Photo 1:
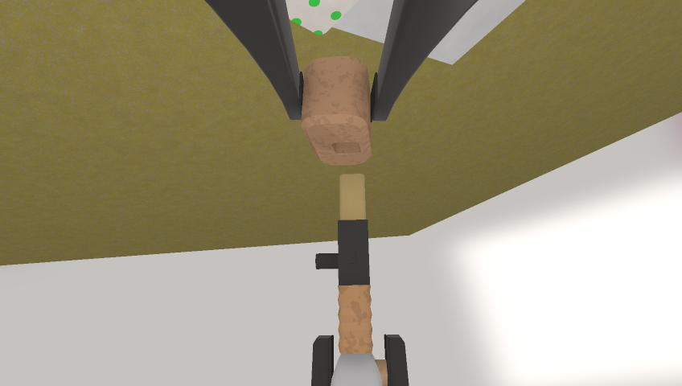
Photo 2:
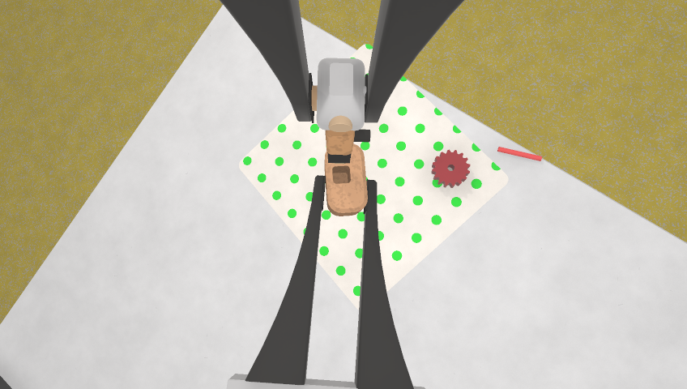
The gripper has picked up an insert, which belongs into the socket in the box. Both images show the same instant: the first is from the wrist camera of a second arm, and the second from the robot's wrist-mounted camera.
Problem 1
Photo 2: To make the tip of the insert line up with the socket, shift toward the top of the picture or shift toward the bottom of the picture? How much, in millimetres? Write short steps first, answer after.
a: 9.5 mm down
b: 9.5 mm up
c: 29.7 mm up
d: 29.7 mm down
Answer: Tip at (338, 155), socket at (341, 174)
Gap along the axis ≈ 8.7 mm
Pushed straight in, it lands at (338, 158)
Its miss has a component of 15.6 px toward the top of the picture
Scale that way ≈ 1.65 px/mm
Offset = 15.6 / 1.65 = 9.5 mm
=> a
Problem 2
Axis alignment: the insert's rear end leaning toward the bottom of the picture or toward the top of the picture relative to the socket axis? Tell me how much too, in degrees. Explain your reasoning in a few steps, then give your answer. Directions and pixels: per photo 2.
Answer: Tip at (338, 155)
50 mm back along its center line: (340, 122)
If it were straight, that would be at (344, 126)
The difference has a component of 4.0 px toward the top of the picture
At about 2.21 px/mm, that's 4.0 / 2.21 = 1.8 mm
Its rear end leans asin(1.8 / 50) = 2° that way, so its tip points toward the bottom of the picture
=> 2° up
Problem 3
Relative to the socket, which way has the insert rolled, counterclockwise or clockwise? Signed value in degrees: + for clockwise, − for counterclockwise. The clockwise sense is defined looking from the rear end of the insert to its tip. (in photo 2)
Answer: 5
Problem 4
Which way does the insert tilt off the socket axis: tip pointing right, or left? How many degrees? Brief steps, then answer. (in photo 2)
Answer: Tip at (338, 155)
50 mm back along its center line: (340, 122)
If it were straight, that would be at (344, 126)
The difference has a component of 4.5 px left
At about 2.3 px/mm, that's 4.5 / 2.3 = 2.0 mm
Its rear end leans asin(2.0 / 50) = 2° that way, so its tip points right
=> 2° right
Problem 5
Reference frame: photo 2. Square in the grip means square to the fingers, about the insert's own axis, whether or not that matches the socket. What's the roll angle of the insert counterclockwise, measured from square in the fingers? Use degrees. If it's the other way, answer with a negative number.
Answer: 0
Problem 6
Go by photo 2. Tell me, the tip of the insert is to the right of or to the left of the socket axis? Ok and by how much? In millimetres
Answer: 2.0 mm left
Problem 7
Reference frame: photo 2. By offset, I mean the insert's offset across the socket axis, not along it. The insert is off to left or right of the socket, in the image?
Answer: Left
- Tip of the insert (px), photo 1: (352, 177)
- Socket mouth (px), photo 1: (346, 148)
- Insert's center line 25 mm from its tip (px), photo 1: (353, 238)
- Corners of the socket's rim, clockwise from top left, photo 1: (331, 143), (358, 142), (361, 153), (335, 154)
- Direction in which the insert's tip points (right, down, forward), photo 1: [-0.01, -0.96, 0.27]
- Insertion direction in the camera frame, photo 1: [0.03, -0.95, 0.30]
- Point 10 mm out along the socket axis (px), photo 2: (342, 171)
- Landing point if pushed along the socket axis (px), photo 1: (352, 158)
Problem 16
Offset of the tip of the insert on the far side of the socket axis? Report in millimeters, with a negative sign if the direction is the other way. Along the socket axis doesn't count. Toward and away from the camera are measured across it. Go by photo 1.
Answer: 9.4
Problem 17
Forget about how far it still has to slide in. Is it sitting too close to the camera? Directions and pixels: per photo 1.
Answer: No
